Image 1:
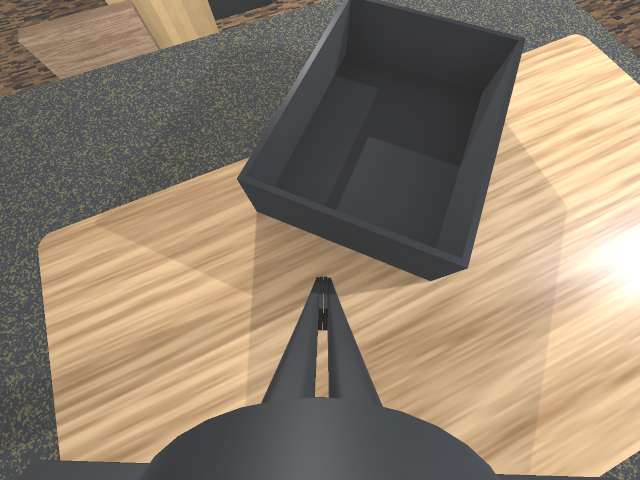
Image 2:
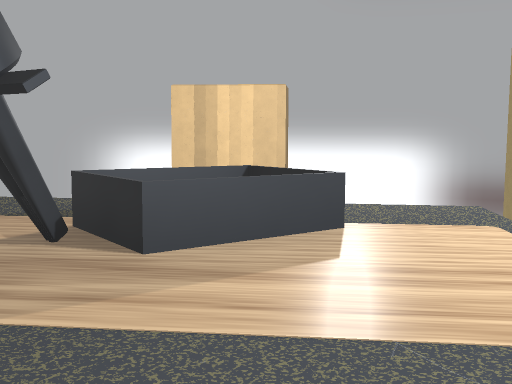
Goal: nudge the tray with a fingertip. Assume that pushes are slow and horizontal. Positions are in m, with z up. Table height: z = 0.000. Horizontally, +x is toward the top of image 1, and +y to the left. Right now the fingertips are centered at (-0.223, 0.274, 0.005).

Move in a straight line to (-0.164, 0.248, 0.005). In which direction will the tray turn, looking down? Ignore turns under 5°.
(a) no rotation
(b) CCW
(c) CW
a
